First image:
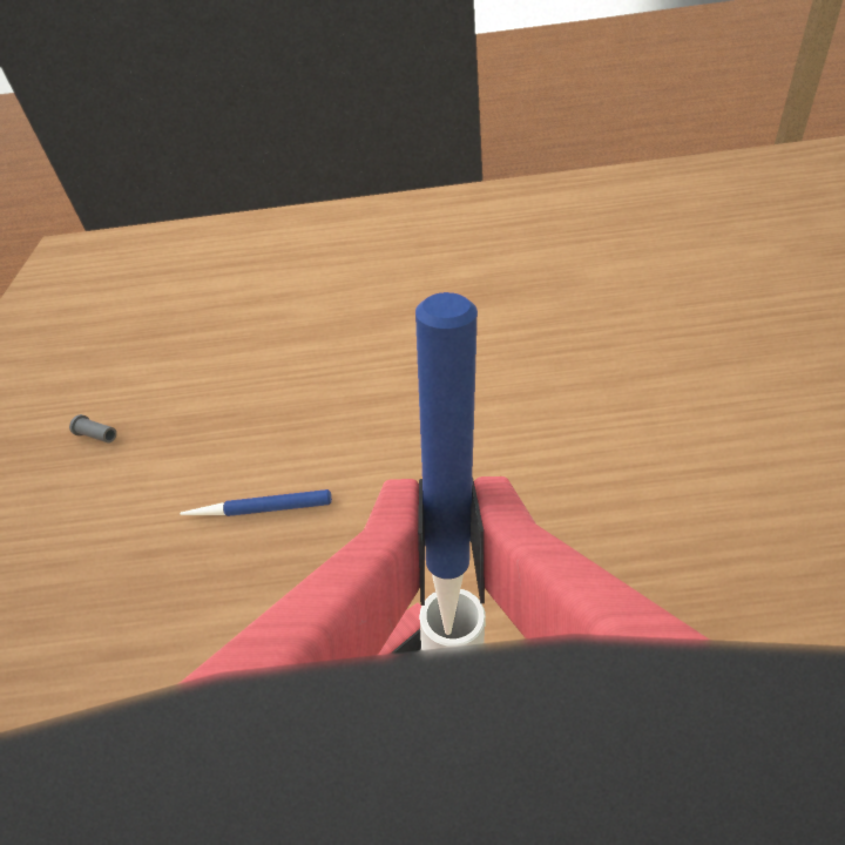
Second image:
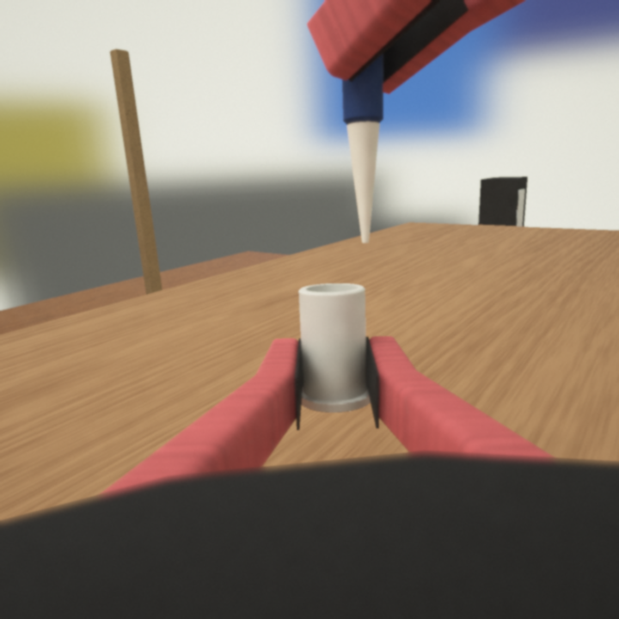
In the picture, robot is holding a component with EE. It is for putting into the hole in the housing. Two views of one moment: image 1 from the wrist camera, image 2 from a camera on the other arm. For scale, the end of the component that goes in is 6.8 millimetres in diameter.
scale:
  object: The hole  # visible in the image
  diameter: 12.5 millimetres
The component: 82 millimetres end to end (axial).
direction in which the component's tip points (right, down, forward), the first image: [0.01, 0.75, 0.66]
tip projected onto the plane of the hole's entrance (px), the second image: (366, 292)
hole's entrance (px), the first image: (452, 615)
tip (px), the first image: (448, 631)
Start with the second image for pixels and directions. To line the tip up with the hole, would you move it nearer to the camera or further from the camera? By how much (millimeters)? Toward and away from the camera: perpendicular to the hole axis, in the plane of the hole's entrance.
7.6 mm further
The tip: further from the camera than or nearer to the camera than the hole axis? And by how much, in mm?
7.6 mm nearer
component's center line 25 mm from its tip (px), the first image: (447, 562)
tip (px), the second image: (365, 242)
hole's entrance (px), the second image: (331, 288)
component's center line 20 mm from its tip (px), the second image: (363, 147)
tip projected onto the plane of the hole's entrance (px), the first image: (448, 657)
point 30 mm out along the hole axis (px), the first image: (452, 536)
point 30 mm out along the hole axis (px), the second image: (327, 157)
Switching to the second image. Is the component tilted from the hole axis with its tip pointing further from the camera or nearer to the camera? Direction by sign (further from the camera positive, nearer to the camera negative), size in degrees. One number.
0
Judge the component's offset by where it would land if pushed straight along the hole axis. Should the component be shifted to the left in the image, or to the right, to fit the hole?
It should be shifted to the left.
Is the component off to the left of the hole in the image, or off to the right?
It's off to the right.
